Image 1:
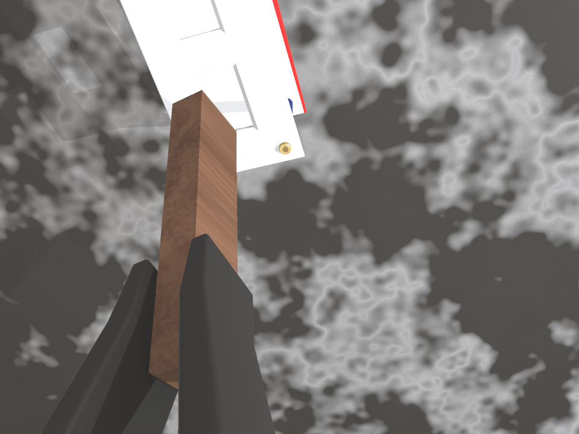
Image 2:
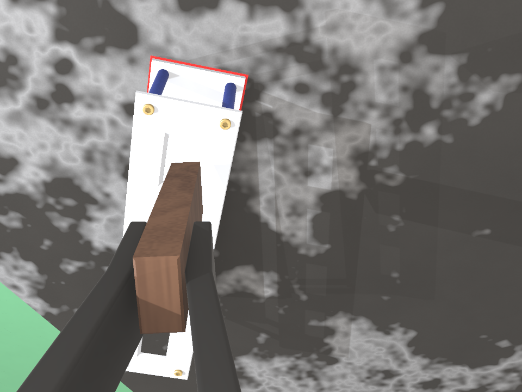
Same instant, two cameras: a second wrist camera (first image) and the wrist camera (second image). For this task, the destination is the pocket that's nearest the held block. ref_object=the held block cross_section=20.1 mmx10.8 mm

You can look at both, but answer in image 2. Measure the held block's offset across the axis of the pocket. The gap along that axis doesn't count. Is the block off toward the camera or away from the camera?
away from the camera
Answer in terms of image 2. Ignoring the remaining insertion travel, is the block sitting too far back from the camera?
Yes.
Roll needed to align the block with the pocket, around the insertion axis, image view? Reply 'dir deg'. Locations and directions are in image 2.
cw 12.6
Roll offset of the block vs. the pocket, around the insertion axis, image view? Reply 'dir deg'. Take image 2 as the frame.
ccw 12.6
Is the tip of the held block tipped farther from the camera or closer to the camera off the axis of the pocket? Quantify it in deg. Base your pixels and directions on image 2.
Farther, 16.2°
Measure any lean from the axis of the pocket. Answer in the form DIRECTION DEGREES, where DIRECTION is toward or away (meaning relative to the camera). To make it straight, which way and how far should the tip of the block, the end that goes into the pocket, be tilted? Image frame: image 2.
toward 16.2
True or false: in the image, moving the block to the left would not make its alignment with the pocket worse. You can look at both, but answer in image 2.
True
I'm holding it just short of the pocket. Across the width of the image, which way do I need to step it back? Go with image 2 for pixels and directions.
To the left.
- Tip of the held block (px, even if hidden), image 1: (205, 116)
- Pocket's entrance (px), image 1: (224, 104)
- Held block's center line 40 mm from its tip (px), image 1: (201, 214)
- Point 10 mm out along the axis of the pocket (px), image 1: (221, 117)
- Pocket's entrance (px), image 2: (181, 163)
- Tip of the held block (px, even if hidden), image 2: (187, 187)
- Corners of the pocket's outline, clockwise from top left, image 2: (168, 136), (201, 142), (193, 189), (161, 183)
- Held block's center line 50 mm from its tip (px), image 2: (175, 234)
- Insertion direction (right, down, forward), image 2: [0.02, -0.55, 0.84]
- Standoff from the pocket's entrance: 12 mm
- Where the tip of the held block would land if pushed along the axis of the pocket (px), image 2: (191, 171)
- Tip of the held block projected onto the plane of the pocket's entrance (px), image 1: (209, 100)
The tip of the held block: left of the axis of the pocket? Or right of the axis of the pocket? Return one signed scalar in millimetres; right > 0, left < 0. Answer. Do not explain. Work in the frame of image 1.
-5
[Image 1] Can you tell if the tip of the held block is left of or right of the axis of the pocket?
Left
